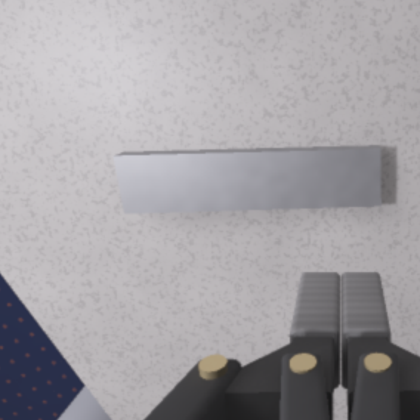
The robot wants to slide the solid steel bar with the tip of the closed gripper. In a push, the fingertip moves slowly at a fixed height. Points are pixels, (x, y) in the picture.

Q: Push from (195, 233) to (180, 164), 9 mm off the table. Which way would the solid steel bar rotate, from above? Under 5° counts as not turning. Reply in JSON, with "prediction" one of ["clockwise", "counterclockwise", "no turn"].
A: {"prediction": "clockwise"}
